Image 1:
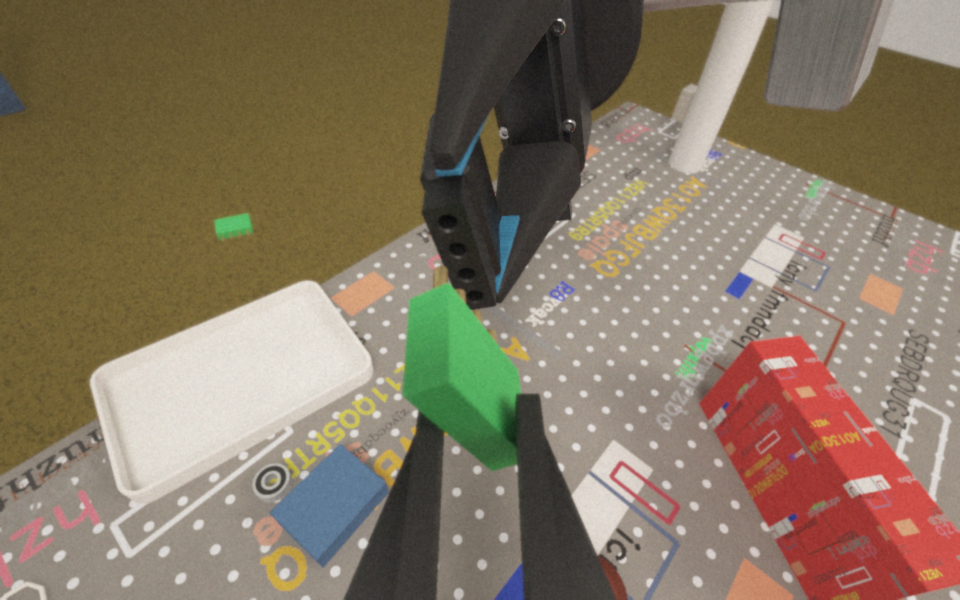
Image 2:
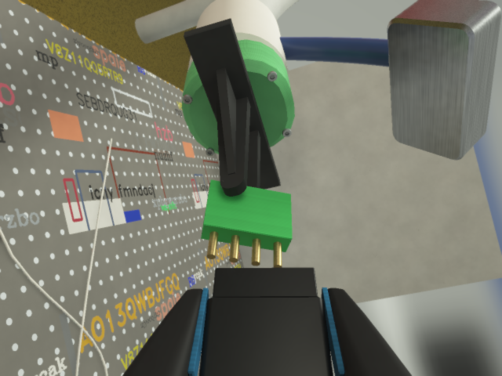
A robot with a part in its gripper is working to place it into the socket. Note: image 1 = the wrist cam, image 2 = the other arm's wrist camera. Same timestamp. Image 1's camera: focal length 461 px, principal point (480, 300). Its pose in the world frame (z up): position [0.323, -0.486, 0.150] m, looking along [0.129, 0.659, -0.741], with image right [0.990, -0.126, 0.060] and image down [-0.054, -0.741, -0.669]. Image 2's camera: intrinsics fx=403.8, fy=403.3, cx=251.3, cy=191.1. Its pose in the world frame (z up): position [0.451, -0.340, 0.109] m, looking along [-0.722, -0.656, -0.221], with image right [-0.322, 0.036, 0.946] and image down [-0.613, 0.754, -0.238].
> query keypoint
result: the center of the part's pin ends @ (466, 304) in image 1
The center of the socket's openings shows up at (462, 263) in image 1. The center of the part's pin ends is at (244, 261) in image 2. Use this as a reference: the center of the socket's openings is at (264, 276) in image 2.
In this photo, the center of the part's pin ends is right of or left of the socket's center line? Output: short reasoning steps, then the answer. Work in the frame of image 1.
Leading end at (466, 304), socket at (462, 263)
Gap along the axis ≈ 6.6 mm
Pushed straight in, it lands at (467, 284)
Its miss has a component of 5.8 px right
Scale that way ≈ 4.17 px/mm
Offset = 5.8 / 4.17 = 1.4 mm
Final answer: right
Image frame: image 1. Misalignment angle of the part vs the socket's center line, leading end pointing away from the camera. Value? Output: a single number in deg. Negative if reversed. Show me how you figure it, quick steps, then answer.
Leading end at (466, 304)
30 mm back along its center line: (472, 416)
If it were straight, that would be at (463, 420)
The difference has a component of 3.9 px towards the camera
At about 2.56 px/mm, that's 3.9 / 2.56 = 1.5 mm
Its tail end leans asin(1.5 / 30) = 3° that way, so its leading end points away from the camera
Final answer: 3
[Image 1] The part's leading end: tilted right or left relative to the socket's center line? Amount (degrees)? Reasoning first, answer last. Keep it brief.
Leading end at (466, 304)
30 mm back along its center line: (472, 416)
If it were straight, that would be at (463, 420)
The difference has a component of 9.2 px right
At about 5.24 px/mm, that's 9.2 / 5.24 = 1.8 mm
Its tail end leans asin(1.8 / 30) = 3° that way, so its leading end points left
Final answer: left, 3 degrees
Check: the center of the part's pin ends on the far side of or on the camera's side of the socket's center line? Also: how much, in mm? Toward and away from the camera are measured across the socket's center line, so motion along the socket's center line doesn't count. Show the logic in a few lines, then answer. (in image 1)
Image 1: leading end at (466, 304), socket at (462, 263)
Image 2: leading end at (244, 261), socket at (264, 276)
Let g be the gap along the axis, d the offset away from image 1's camera, and s the offset to the right in image 1
s ≈ 1.4 mm
In image 1 it looks 9.6 mm out along the axis: 0.68 g + 0.73 d - 0.01 s = 9.6
In image 2 it looks 4.9 mm out along the axis: 0.81 g - 0.17 d + 0.57 s = 4.9
Solving: g = 6.5 mm, d = 7.1 mm
Final answer: far side, 7.1 mm
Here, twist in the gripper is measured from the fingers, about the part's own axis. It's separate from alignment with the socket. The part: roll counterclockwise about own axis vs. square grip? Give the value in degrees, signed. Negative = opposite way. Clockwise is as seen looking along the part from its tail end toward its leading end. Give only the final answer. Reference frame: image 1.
28
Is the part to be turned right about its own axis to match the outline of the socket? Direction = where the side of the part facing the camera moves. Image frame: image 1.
yes
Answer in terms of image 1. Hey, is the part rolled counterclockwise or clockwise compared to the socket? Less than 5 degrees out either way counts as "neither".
counterclockwise
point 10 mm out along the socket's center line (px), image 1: (461, 294)
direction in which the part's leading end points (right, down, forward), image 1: [-0.06, -0.70, 0.71]
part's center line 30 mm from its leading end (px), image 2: (248, 199)
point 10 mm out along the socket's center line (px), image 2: (264, 253)
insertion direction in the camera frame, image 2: [-0.01, 0.67, -0.74]
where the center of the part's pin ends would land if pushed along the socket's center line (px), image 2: (244, 277)
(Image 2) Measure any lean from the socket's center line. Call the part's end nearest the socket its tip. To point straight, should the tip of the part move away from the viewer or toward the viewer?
toward
